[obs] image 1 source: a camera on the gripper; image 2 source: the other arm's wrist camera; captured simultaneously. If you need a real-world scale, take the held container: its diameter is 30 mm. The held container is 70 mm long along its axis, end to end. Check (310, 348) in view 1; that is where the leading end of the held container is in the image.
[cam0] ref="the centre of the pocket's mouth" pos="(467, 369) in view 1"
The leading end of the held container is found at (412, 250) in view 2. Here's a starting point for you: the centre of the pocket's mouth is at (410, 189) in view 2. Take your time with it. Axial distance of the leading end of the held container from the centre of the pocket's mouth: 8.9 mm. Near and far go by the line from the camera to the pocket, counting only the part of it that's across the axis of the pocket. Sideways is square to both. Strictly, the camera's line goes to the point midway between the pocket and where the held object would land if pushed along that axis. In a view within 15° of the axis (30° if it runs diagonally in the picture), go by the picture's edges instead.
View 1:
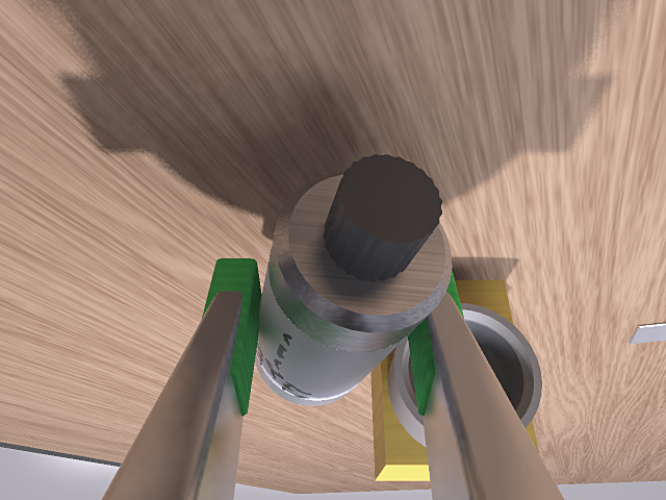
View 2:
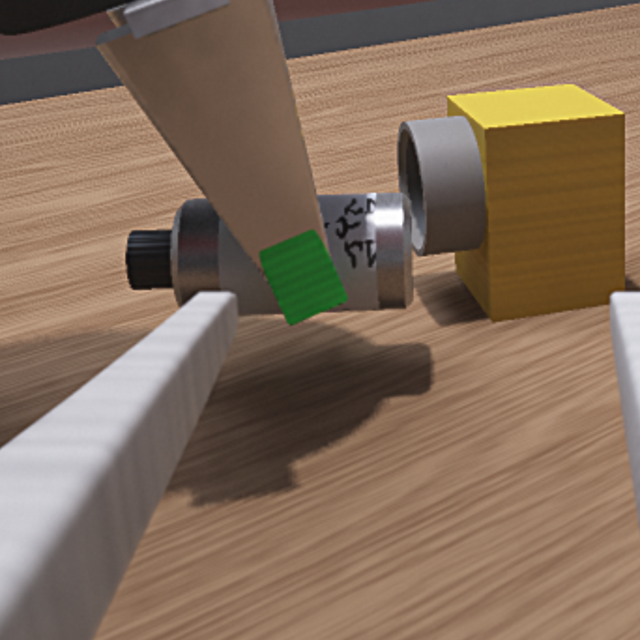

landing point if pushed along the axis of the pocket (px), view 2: (445, 245)
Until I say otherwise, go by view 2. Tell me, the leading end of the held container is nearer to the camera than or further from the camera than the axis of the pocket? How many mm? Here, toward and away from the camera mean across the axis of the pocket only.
39 mm nearer
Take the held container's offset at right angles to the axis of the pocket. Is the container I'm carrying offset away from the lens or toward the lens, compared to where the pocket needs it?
It's offset toward the lens.
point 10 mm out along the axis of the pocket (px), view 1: (476, 358)
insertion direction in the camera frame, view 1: [0.00, 0.51, 0.86]
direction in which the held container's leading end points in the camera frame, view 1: [-0.20, 0.48, 0.86]
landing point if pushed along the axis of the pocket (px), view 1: (311, 359)
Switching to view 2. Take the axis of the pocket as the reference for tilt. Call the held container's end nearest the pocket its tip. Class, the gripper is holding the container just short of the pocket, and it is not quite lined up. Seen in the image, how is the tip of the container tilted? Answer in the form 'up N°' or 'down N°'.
down 5°
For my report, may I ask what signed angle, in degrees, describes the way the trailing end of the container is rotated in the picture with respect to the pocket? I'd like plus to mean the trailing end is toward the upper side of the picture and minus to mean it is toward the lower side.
+5°
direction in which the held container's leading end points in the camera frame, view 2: [1.00, -0.03, 0.09]
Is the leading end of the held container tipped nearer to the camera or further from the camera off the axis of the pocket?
nearer
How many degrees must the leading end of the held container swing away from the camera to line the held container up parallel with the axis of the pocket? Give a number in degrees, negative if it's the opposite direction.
11
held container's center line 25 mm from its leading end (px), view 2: (313, 253)
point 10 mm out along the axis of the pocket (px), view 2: (377, 193)
